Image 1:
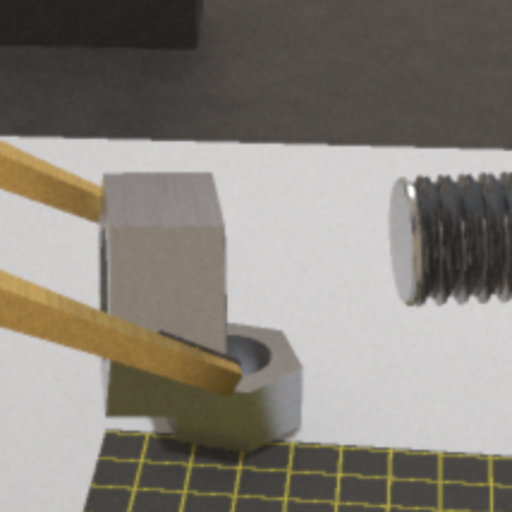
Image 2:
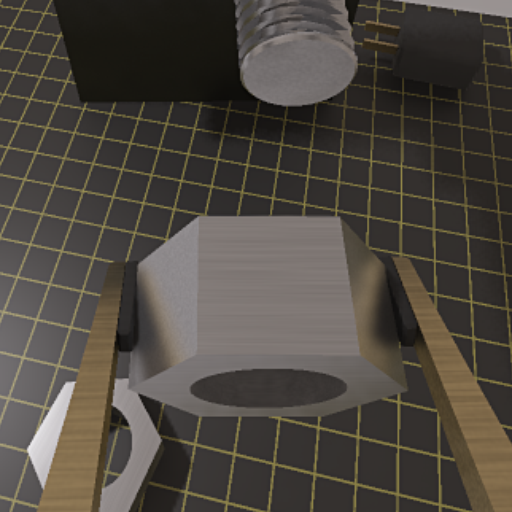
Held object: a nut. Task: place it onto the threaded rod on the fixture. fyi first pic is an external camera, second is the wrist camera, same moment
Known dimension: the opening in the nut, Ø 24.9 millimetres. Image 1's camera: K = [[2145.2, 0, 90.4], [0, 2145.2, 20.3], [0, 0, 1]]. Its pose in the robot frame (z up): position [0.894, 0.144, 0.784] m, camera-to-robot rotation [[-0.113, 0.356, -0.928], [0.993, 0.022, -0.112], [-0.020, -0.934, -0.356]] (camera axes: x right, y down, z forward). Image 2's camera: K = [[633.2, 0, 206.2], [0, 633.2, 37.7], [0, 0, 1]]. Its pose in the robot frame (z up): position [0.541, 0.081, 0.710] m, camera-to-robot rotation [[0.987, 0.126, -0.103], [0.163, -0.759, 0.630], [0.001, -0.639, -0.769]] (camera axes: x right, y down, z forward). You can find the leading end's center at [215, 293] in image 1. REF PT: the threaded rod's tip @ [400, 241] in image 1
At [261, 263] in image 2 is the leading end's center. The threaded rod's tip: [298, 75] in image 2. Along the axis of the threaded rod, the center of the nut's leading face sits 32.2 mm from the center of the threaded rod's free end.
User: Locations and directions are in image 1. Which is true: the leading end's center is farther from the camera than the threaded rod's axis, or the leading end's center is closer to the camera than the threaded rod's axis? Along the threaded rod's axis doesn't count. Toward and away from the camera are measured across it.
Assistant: farther
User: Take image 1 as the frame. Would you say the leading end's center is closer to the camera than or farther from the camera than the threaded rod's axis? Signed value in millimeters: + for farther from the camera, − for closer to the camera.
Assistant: 13.8
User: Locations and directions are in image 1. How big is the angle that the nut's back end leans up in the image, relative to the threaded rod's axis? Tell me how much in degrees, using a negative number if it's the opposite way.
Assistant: 2.2
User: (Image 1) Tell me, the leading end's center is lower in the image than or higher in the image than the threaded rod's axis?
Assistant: lower
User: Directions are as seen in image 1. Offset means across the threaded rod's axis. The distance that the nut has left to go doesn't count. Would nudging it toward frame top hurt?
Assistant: No
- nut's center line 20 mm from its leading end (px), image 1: [106, 294]
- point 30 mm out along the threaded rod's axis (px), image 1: [233, 249]
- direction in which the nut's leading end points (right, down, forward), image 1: [1.00, 0.00, 0.05]
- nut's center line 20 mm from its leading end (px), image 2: [267, 387]
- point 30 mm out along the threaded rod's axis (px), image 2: [317, 220]
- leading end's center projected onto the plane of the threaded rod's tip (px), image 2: [251, 112]
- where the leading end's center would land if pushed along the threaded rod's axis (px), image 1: [389, 285]
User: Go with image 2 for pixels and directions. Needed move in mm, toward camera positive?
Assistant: 11.9 mm
